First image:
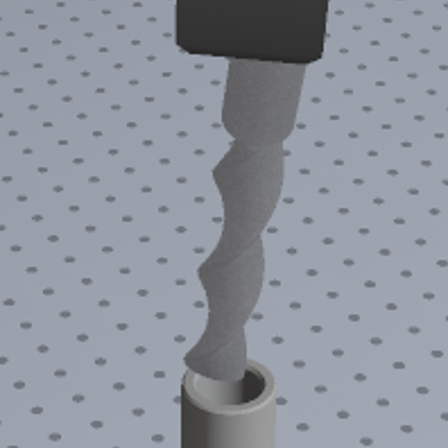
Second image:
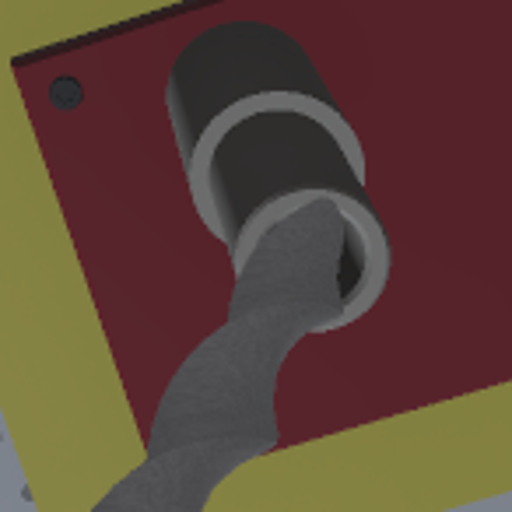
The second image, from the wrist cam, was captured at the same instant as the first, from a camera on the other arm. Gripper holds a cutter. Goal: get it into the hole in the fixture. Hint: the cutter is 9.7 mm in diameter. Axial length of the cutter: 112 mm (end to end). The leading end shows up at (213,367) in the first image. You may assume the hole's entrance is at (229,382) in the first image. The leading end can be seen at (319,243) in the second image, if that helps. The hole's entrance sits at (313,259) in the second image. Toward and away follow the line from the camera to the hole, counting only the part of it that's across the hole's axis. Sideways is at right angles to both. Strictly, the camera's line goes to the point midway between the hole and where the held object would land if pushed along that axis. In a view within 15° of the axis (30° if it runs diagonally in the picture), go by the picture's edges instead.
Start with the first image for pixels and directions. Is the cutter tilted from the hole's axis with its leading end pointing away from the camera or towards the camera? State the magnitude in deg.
away, 21 degrees
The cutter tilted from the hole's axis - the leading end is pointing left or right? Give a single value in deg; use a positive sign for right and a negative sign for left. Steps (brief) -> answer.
Leading end at (213,367)
50 mm back along its center line: (247,175)
If it were straight, that would be at (218,86)
The difference has a component of 30.7 px right
At about 7.26 px/mm, that's 30.7 / 7.26 = 4.2 mm
Its tail end leans asin(4.2 / 50) = 5° that way, so its leading end points left
Final answer: -5
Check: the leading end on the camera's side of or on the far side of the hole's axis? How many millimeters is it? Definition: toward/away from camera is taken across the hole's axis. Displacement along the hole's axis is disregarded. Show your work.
The first image: leading end at (213,367), hole at (229,382)
The second image: leading end at (319,243), hole at (313,259)
Let g be the gap along the axis, d the offset away from the first image's camera, and s the offset to the right in the first image
s ≈ -2.4 mm
In the first image it looks 2.3 mm out along the axis: 0.79 g + 0.62 d = 2.3
In the second image it looks 1.1 mm across the axis (right is positive): 0.95 d - 0.31 s = 1.1
Solving: g = 2.6 mm, d = 0.4 mm
Final answer: far side, 0.4 mm
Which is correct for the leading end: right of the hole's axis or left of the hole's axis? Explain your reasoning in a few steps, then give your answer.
Leading end at (213,367), hole at (229,382)
Gap along the axis ≈ 2.6 mm
Pushed straight in, it lands at (213,380)
Its miss has a component of 15.7 px left
Scale that way ≈ 6.51 px/mm
Offset = 15.7 / 6.51 = 2.4 mm
Final answer: left
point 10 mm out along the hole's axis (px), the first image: (230,330)
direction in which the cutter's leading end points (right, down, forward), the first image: [-0.03, 0.58, 0.81]
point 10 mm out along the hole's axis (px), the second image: (328,294)
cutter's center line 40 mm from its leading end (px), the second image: (203,448)
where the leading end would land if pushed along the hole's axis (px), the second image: (315,235)
